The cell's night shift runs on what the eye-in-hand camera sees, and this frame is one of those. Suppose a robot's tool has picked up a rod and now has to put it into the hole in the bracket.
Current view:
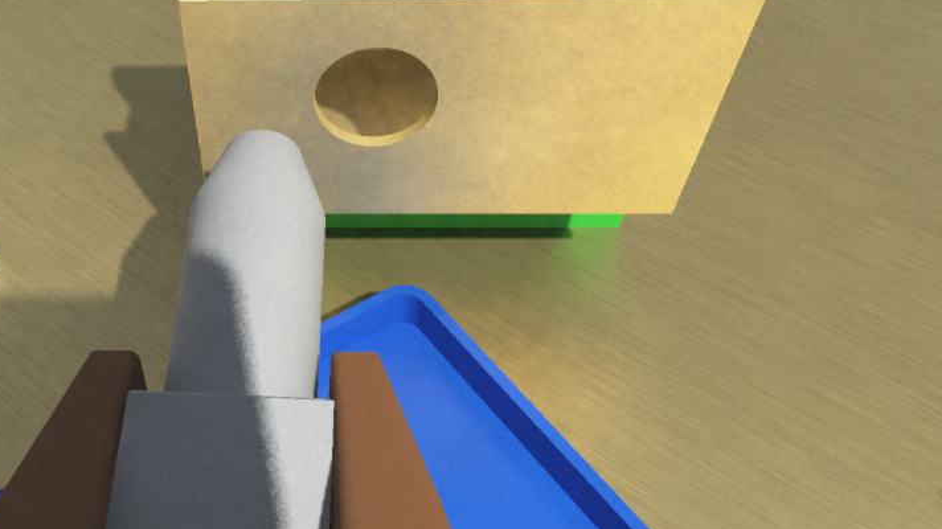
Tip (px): [263, 156]
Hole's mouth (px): [375, 99]
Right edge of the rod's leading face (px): [301, 157]
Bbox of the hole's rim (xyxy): [314, 47, 438, 145]
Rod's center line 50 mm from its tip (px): [236, 439]
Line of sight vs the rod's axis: 48.1°
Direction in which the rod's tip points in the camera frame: [0.06, -0.85, 0.52]
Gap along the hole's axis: 16.7 mm
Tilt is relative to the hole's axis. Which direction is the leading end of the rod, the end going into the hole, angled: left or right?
right
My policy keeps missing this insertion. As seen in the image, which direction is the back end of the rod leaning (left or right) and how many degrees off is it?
Left, 1.6 degrees
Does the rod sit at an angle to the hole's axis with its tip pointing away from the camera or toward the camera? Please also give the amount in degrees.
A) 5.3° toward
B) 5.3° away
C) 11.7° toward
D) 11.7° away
A
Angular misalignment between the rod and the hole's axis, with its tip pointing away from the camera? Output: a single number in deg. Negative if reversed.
-5.3
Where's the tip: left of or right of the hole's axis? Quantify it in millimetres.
Left, 18.7 mm
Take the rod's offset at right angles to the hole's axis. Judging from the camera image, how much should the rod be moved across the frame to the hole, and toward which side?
18.7 mm toward the right
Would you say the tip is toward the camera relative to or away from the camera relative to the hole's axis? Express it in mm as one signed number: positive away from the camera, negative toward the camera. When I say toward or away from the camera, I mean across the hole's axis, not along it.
-1.9
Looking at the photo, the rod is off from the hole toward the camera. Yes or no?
Yes
